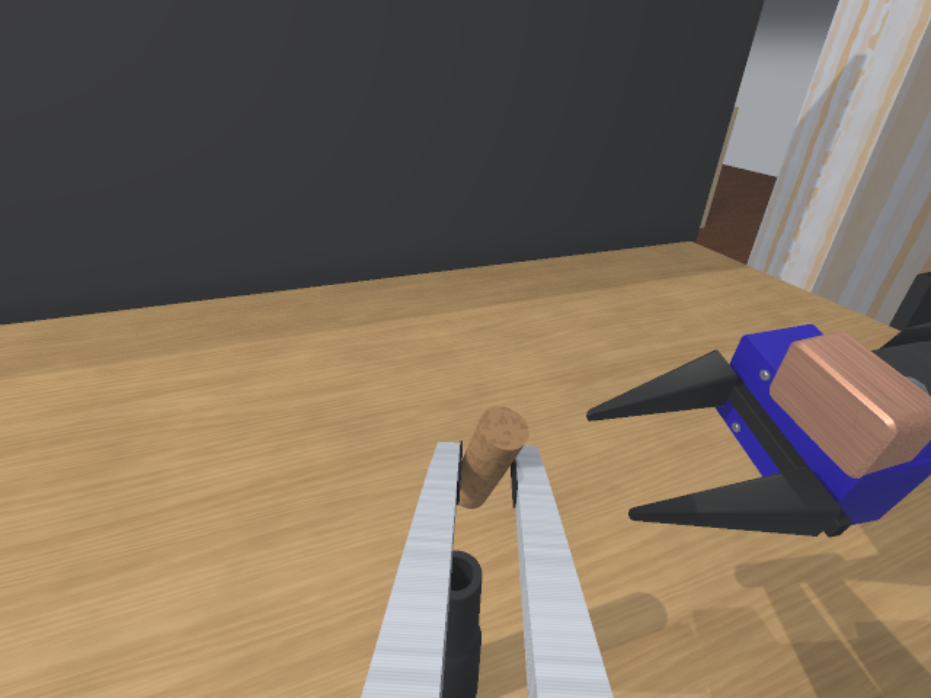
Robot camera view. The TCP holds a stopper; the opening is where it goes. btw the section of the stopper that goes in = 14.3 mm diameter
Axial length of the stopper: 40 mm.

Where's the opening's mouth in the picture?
[455, 573]
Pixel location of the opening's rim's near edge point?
[454, 590]
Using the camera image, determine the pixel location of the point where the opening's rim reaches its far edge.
[456, 557]
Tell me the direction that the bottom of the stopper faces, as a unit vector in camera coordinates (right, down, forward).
[-0.25, 0.67, 0.70]
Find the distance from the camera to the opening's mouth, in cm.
21.1 cm
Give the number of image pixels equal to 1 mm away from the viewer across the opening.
2.3
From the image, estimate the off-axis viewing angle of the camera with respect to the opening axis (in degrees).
33
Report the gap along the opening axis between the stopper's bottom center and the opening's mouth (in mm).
46.1
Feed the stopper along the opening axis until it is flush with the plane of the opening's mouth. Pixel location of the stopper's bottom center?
[465, 571]
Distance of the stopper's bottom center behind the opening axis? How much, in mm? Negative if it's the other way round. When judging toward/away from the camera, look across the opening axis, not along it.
0.9
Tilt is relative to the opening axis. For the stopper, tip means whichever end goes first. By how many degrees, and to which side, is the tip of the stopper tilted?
13° to the left
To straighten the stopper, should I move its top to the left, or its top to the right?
Top to the left
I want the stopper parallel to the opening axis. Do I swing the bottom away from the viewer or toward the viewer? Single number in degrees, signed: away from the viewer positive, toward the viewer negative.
-14
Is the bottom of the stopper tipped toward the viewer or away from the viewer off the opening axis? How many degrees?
14° away
